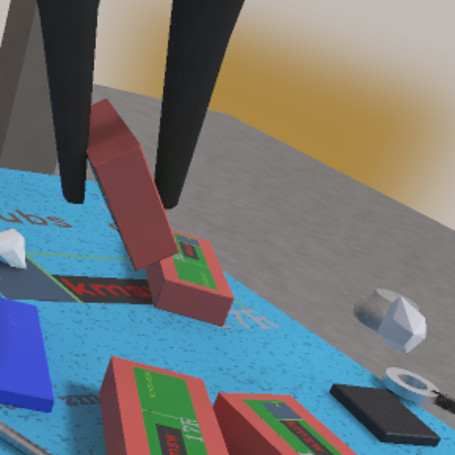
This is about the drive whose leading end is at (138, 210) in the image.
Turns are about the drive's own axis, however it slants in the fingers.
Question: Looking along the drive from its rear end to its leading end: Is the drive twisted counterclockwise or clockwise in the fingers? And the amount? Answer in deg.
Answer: clockwise, 27°
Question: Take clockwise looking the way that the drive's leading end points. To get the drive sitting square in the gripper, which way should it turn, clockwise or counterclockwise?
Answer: counterclockwise
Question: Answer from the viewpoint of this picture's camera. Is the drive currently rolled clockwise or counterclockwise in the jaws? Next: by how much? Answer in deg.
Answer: counterclockwise, 27°
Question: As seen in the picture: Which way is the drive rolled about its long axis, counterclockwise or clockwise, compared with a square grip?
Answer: counterclockwise
